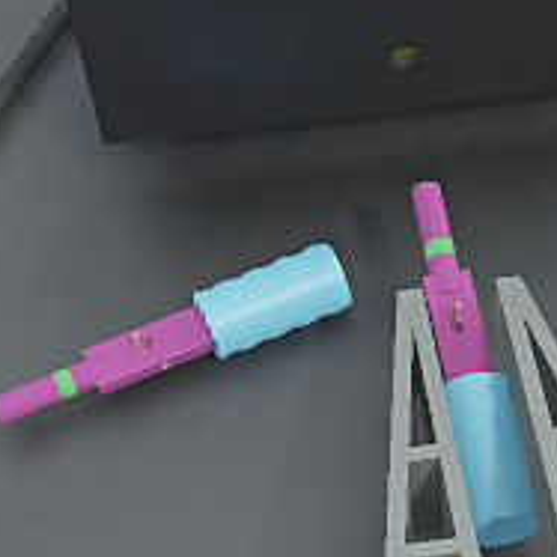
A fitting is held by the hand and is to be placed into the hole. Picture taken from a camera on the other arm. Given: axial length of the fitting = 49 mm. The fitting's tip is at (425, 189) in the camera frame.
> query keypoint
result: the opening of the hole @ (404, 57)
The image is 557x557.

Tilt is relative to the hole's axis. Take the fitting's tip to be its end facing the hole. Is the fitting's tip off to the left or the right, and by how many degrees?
The left, 3°
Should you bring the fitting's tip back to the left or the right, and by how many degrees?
The right, 3°
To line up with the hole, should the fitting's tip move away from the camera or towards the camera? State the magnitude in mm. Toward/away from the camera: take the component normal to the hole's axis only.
Towards, 3.7 mm
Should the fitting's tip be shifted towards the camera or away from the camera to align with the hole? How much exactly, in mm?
Towards, 3.7 mm
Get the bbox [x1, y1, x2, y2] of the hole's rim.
[389, 47, 419, 66]
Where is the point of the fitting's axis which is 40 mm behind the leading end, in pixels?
(489, 463)
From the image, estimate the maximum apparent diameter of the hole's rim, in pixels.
31 px
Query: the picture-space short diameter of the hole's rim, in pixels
18 px
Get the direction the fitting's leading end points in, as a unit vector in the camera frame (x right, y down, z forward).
[-0.20, -0.89, 0.41]
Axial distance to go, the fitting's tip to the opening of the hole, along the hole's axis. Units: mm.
18.4 mm
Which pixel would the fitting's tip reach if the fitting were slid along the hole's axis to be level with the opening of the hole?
(405, 73)
